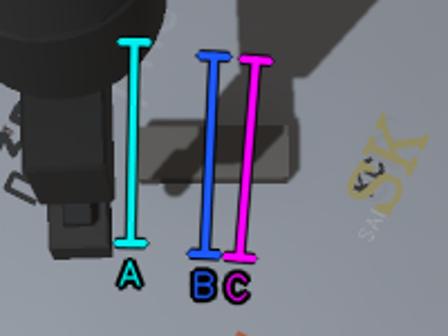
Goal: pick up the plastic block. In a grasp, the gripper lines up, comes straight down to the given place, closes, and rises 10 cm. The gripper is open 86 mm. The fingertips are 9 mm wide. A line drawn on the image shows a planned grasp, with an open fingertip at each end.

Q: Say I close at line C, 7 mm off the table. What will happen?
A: It's held firmly, and lifts cleanly.
